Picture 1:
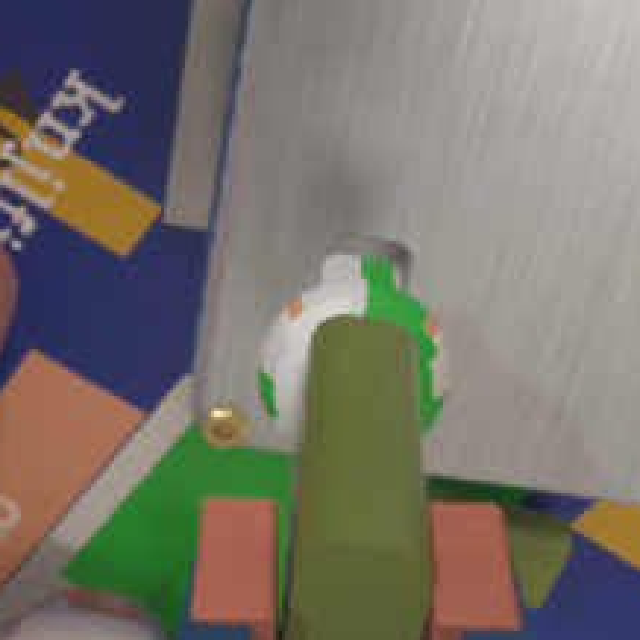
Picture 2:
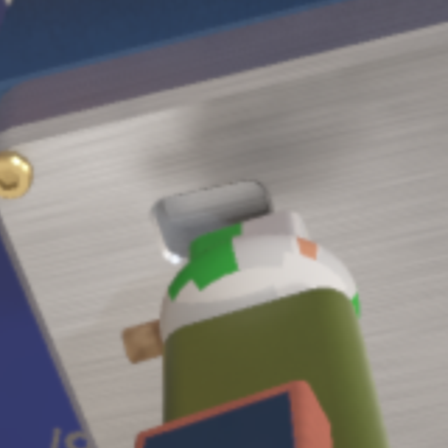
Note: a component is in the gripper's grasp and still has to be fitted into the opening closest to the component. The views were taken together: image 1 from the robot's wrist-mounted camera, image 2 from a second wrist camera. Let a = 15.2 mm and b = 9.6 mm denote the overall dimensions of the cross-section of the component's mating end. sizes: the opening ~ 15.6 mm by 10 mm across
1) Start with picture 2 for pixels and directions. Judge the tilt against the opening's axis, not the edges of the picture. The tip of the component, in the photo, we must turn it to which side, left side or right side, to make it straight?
right

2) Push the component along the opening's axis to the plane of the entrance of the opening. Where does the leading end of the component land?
(251, 198)

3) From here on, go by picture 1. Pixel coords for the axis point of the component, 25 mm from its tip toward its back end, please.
(352, 425)

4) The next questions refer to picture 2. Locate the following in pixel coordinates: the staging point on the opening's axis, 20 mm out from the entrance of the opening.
(211, 307)

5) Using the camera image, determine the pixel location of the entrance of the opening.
(214, 222)

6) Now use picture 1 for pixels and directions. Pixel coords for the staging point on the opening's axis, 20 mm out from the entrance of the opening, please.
(367, 382)

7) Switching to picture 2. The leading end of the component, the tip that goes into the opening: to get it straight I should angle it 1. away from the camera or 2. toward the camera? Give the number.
2

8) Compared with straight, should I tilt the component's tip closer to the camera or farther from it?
Closer to the camera.

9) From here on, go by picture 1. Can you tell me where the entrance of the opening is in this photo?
(362, 292)

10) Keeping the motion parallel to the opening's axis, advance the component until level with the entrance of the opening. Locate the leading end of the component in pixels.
(351, 252)

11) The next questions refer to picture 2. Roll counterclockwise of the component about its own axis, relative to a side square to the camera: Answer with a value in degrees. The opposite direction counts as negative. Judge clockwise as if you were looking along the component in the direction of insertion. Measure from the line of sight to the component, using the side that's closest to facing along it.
12

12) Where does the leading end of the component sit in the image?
(251, 252)

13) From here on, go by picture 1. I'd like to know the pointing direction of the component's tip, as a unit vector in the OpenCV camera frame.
[0.10, -0.47, 0.88]

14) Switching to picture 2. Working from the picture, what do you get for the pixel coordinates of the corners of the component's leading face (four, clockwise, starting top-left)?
(186, 239), (295, 206), (315, 265), (209, 296)

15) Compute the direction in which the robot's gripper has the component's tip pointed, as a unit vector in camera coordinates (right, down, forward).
[0.02, -0.48, 0.87]

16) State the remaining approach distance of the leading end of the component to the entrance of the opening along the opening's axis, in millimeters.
13.5 mm

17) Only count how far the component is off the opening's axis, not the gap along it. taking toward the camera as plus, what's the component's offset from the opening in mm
+4.1 mm

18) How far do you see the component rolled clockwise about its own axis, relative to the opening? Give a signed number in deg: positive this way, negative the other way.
-3

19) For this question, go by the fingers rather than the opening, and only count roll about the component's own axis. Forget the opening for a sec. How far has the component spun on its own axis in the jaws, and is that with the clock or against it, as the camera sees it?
7 degrees with the clock

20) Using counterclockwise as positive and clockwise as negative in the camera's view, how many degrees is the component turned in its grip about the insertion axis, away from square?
-7°

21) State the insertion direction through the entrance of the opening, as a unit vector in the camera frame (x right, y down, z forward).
[0.07, -0.54, 0.84]

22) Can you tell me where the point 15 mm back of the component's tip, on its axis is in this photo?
(259, 316)

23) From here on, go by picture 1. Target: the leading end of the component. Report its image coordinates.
(353, 309)

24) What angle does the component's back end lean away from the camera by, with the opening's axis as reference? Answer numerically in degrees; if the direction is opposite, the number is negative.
-4

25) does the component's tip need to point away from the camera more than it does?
no
